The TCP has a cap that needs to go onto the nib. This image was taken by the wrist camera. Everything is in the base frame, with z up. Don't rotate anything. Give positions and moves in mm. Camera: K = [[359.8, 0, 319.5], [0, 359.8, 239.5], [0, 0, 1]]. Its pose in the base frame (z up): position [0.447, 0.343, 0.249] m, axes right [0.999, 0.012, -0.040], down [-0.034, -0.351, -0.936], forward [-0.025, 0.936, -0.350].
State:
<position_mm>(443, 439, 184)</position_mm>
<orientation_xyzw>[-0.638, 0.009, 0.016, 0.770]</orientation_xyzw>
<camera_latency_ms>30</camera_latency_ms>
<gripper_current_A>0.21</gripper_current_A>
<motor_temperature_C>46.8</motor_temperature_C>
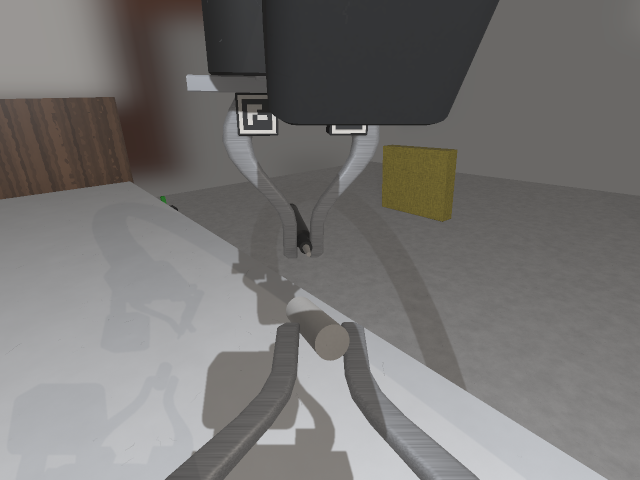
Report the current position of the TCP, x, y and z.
(443, 439, 184)
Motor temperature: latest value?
46.8 C
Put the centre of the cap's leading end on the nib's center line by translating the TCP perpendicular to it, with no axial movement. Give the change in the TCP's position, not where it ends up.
(8, 2, 11)
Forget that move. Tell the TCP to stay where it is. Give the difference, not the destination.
(0, 0, 0)
